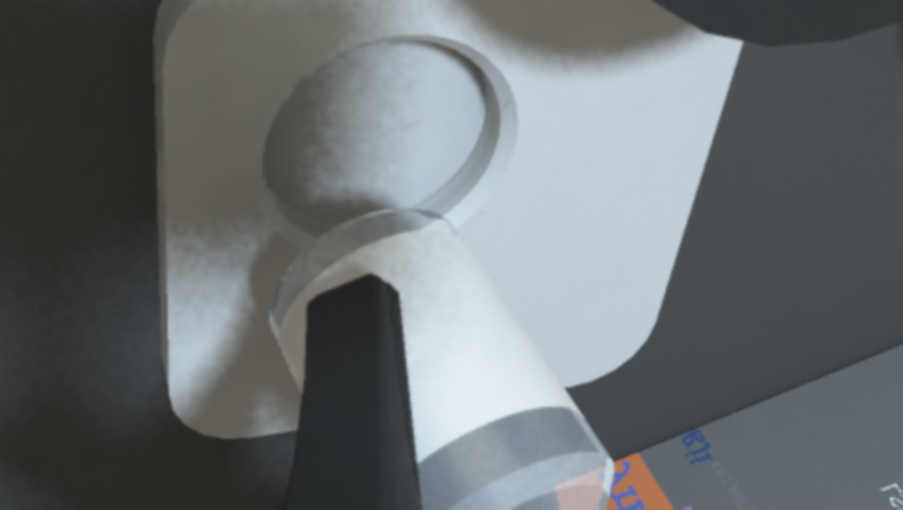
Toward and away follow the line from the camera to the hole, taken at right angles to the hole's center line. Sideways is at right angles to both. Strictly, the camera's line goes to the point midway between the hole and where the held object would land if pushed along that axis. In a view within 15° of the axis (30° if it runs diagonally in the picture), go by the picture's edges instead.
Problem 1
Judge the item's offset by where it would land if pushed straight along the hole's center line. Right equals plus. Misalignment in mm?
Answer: -9.1 mm

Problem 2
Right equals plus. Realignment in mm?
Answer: 9.1 mm

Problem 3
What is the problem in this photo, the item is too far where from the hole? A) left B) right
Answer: A

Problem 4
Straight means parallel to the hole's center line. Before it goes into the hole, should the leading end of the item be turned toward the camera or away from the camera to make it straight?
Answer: away

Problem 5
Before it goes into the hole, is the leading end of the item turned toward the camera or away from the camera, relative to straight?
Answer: toward

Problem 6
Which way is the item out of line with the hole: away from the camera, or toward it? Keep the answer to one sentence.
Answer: It is out of line away from the camera.

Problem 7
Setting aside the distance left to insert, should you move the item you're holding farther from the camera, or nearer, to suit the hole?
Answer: Nearer

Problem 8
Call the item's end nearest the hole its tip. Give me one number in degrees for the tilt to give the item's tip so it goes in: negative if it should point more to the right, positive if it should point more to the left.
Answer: -4.2°

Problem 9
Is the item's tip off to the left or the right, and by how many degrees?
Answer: The left, 4.2°
